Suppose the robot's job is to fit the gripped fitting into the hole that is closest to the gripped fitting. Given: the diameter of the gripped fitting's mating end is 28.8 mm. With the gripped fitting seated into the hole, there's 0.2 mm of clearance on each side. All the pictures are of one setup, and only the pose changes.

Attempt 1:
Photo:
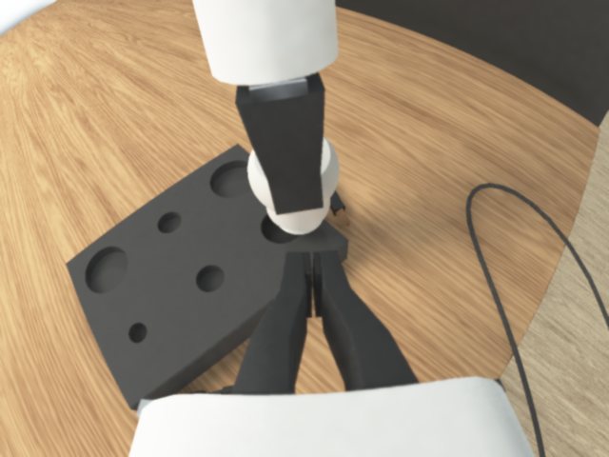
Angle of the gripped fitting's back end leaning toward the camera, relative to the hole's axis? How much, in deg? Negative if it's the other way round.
+10.3
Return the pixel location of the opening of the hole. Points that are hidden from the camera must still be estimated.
[281, 225]
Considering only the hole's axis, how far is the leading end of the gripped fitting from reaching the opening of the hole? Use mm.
7.4 mm

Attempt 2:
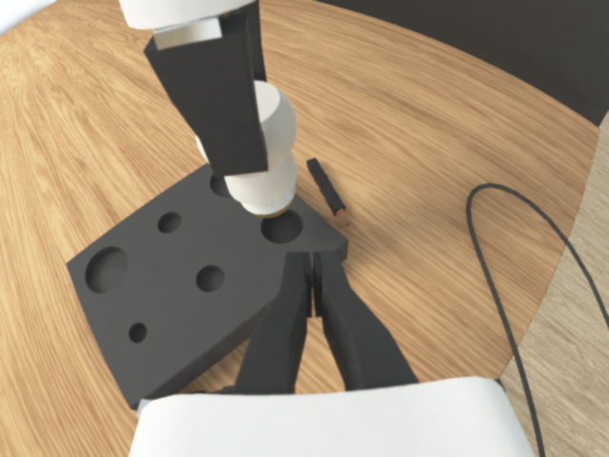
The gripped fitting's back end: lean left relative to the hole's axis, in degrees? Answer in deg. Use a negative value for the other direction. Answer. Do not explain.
+3.9
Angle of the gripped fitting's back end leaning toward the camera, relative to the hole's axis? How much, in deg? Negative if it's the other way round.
+1.0
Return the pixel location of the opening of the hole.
[281, 225]
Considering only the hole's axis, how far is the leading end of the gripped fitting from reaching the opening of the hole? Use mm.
37.1 mm

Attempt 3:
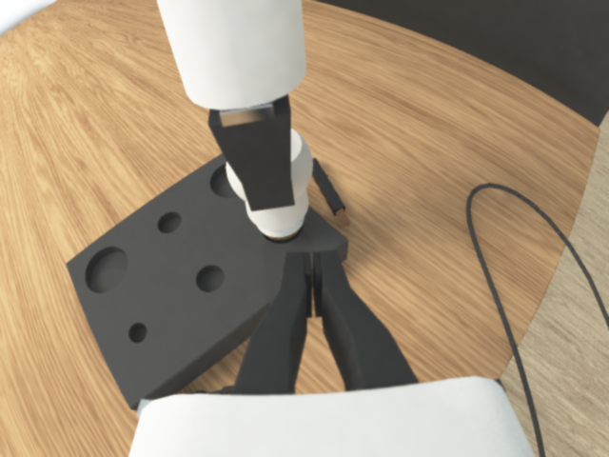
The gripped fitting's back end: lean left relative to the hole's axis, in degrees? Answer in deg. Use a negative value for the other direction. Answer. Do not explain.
0.0
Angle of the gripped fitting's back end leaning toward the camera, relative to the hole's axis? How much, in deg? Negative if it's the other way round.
0.0
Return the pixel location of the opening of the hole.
[281, 225]
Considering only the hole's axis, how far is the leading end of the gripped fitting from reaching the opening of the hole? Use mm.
2.0 mm
